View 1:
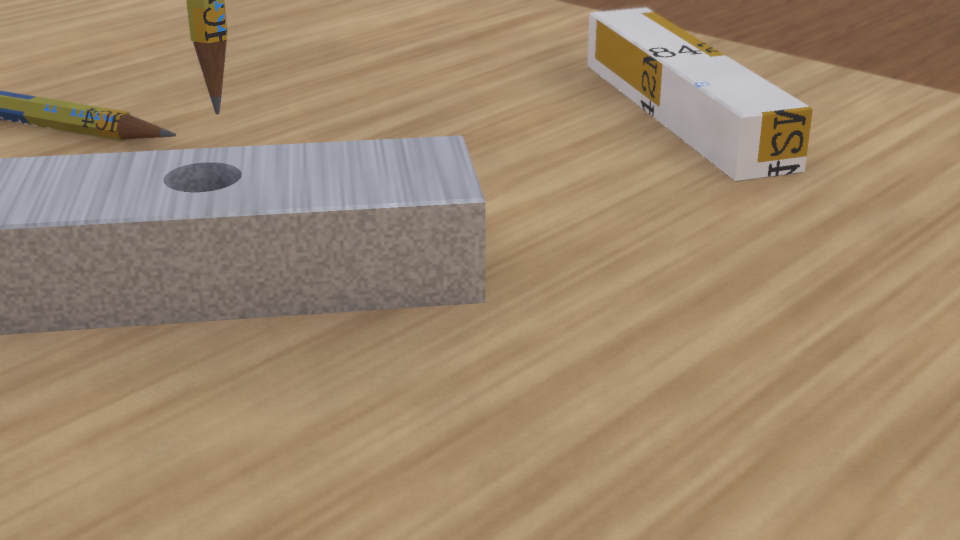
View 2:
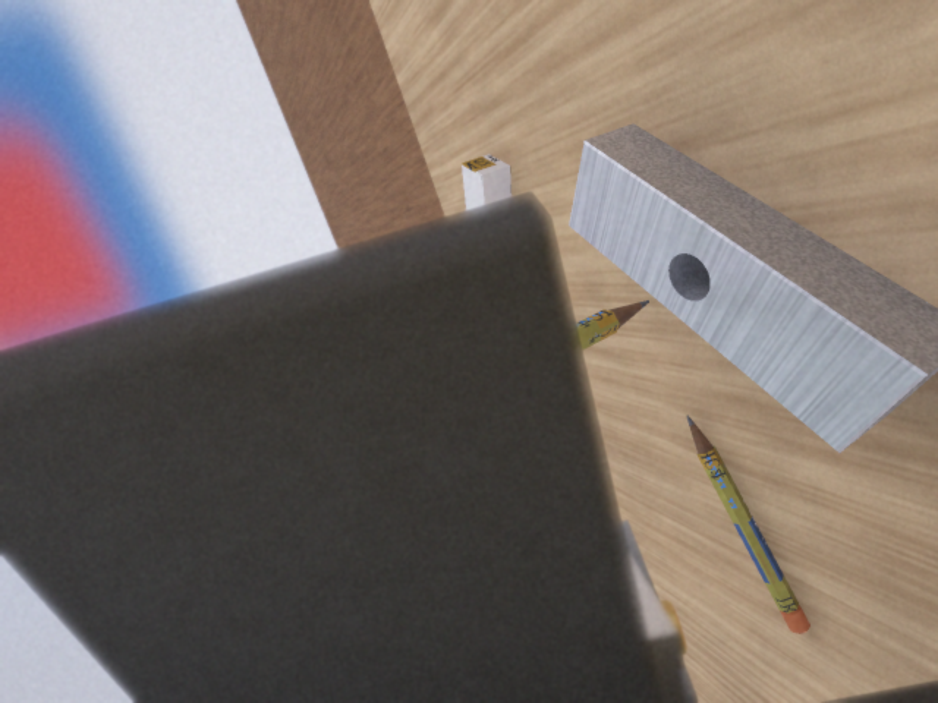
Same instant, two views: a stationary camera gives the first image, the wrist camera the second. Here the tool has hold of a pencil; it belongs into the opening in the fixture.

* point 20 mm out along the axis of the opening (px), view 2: [639, 302]
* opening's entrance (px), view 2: [688, 277]
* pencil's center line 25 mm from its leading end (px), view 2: [586, 333]
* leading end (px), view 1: [217, 113]
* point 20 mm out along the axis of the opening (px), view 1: [191, 80]
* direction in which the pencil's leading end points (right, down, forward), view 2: [0.85, -0.40, 0.35]
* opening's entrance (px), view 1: [202, 176]
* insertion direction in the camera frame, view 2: [0.85, -0.40, 0.35]
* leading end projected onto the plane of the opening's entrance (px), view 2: [672, 289]
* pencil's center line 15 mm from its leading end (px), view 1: [209, 41]
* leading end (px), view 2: [648, 301]
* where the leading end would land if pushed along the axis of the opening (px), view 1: [222, 161]
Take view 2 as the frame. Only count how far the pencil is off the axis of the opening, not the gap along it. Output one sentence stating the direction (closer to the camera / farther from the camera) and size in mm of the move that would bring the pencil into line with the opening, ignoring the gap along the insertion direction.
Move it 8.4 mm closer to the camera.
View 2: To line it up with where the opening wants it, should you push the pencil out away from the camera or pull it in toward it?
Pull in
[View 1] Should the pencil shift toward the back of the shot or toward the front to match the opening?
Toward the front
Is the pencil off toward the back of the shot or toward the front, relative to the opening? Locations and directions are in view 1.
Toward the back
